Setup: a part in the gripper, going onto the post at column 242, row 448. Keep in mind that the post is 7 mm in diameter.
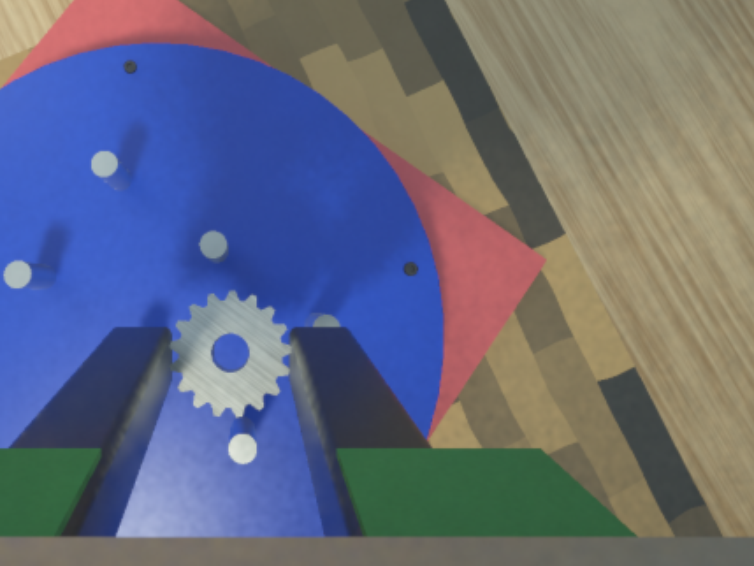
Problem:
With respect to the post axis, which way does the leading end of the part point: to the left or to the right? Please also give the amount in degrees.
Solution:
0°

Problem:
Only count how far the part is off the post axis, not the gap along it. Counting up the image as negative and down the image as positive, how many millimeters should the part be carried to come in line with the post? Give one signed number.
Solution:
+24.7 mm

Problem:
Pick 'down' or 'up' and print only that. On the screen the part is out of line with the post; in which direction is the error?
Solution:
up

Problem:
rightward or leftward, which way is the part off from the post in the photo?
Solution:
leftward

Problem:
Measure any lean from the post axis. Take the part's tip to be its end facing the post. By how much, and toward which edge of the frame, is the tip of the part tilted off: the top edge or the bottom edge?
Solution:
3° toward the bottom edge

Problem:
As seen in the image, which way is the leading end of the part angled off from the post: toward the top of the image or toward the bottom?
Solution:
bottom

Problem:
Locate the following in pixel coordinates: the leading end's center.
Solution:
(231, 351)

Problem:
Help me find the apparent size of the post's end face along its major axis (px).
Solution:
30 px

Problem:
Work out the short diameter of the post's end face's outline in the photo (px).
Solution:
28 px

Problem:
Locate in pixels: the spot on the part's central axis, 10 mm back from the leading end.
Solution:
(230, 352)

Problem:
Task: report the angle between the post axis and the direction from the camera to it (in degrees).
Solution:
12°

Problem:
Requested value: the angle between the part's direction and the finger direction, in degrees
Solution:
13°

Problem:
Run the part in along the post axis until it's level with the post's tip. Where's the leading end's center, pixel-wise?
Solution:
(232, 346)
